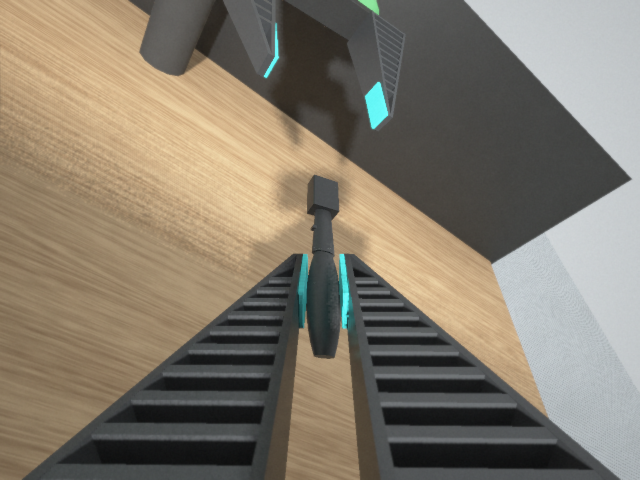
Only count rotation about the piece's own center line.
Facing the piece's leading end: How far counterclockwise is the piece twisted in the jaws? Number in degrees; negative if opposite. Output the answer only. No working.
26.1
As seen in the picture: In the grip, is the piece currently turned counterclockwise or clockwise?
clockwise
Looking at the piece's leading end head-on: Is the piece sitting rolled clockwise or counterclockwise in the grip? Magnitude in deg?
26.1 degrees counterclockwise
